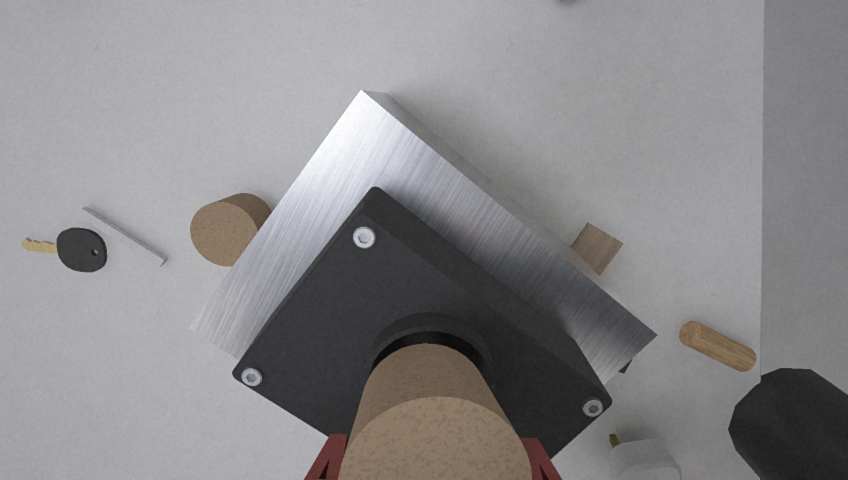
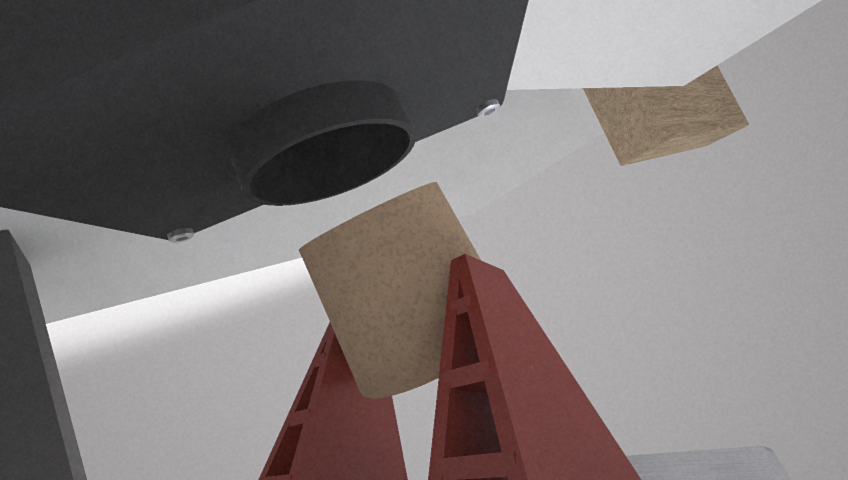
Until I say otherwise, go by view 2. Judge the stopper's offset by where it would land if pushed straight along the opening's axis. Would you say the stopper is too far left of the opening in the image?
No
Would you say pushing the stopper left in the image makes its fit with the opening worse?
No
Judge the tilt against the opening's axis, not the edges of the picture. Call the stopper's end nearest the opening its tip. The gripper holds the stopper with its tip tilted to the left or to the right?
The tip is tilted to the left.
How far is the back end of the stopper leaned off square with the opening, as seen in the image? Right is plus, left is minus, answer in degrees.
6°
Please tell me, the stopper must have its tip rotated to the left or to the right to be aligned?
To the right.
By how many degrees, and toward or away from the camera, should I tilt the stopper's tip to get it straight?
10 degrees, away from the camera.
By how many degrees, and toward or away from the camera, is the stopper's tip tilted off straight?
10 degrees, toward the camera.
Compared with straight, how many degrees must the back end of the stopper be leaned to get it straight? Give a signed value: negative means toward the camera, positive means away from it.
-10°
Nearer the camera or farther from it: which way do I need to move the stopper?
Nearer the camera.
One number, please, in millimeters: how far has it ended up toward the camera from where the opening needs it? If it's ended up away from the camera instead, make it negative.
-1.3 mm
